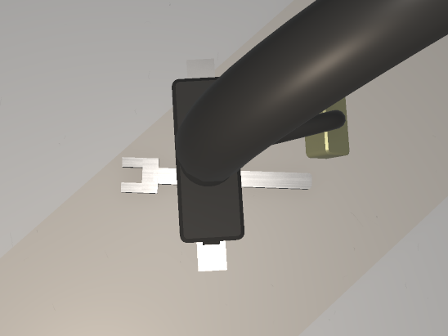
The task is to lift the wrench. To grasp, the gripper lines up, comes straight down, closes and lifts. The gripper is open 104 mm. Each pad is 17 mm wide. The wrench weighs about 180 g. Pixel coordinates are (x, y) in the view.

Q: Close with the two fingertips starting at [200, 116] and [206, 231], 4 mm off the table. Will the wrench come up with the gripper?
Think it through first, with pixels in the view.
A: Way in: clear.
The fingers overlap it by 4 mm from their tips.
Width at the pads: 14 mm
Once gripped, the pads press on it head-on.
Weight: about 180 g
Center of mass: [207, 177], 4 mm horizontally from the middle of where it's gripped
The pads can hold that.
Answer: Yes
